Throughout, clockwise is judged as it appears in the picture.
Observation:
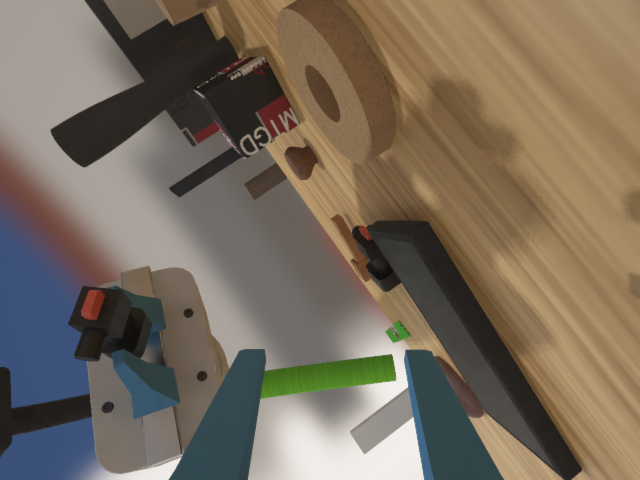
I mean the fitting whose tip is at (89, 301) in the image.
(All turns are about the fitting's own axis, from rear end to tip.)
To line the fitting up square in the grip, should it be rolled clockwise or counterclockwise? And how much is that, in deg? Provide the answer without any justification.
counterclockwise, 23.5°
